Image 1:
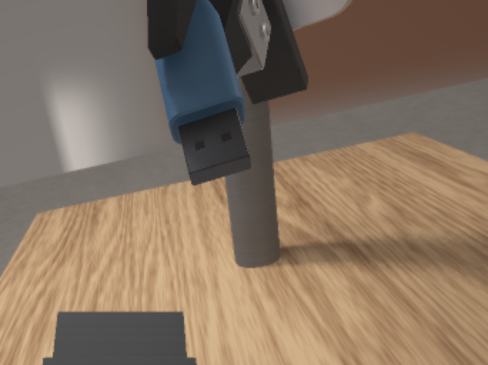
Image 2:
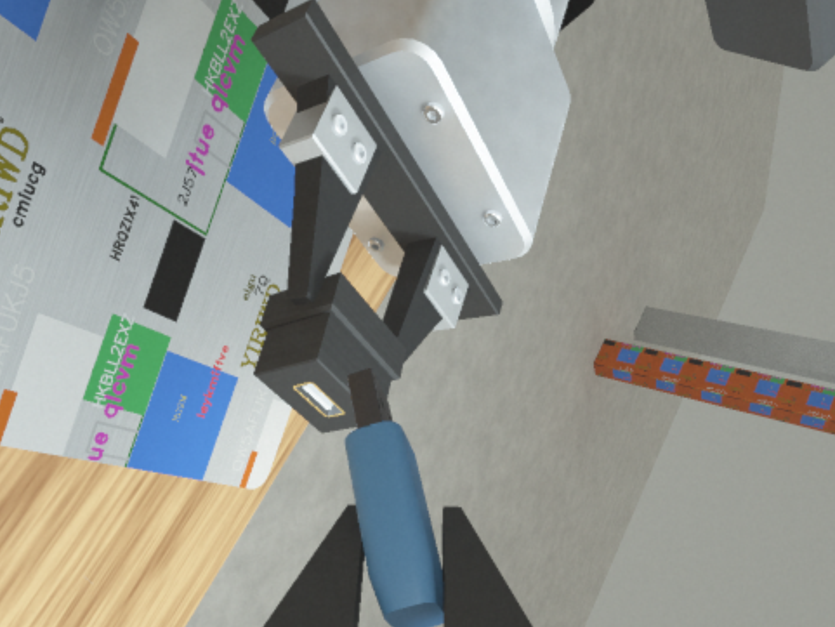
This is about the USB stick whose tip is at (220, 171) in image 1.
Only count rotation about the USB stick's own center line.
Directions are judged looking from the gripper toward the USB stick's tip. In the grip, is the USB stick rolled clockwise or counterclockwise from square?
counterclockwise
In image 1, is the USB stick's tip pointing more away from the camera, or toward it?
toward
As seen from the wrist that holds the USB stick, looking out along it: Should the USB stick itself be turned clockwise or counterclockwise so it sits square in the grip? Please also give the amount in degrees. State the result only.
13° clockwise
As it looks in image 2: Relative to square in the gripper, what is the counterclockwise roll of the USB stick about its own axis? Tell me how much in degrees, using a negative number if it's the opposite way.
13
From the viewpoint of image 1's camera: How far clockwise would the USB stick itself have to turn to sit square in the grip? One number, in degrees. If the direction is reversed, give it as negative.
-13
